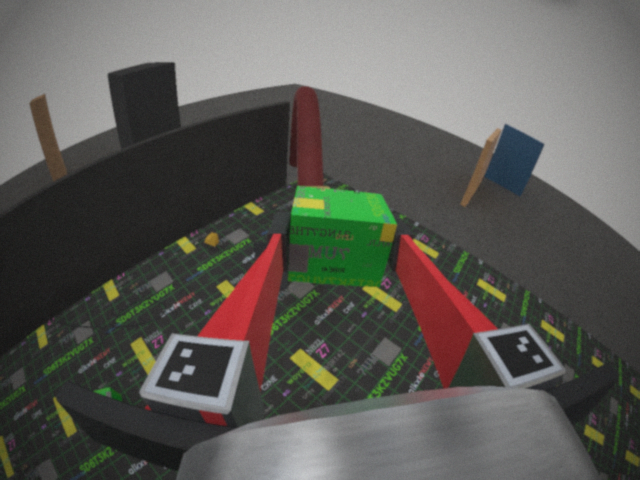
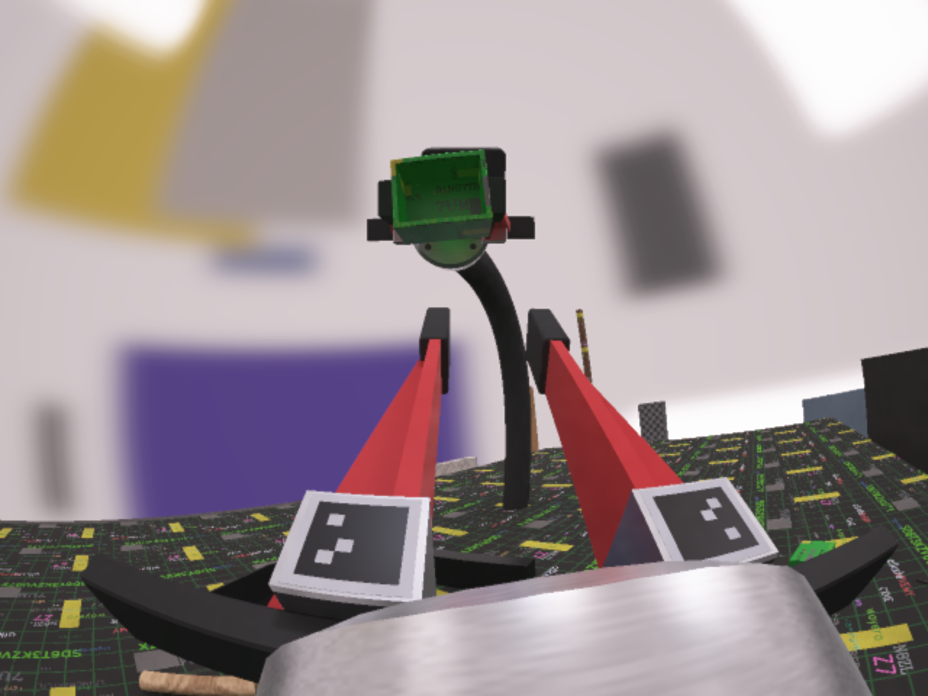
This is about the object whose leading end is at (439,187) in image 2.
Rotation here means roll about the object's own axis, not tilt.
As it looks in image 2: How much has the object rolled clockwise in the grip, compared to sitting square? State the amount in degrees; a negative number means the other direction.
-5
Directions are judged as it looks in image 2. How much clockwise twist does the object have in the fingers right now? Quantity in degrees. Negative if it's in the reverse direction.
-5
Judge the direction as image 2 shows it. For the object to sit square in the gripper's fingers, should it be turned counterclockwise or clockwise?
Clockwise
